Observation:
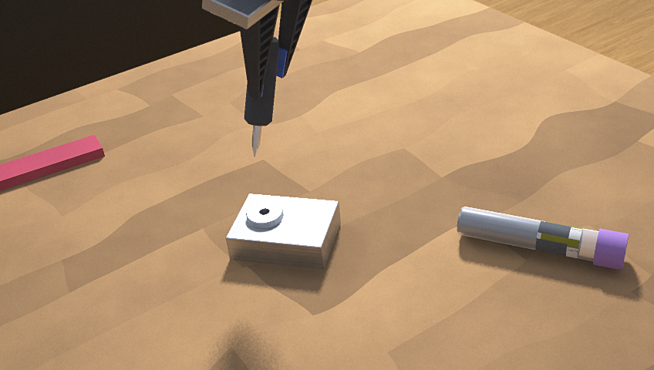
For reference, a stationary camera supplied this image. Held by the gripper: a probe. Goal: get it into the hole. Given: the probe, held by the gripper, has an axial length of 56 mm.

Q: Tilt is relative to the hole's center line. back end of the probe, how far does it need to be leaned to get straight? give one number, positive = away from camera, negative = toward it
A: -21°
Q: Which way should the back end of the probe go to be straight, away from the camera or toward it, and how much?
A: Toward the camera, 21 degrees.
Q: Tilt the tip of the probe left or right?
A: Right
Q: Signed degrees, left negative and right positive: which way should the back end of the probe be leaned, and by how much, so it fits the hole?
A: -14°
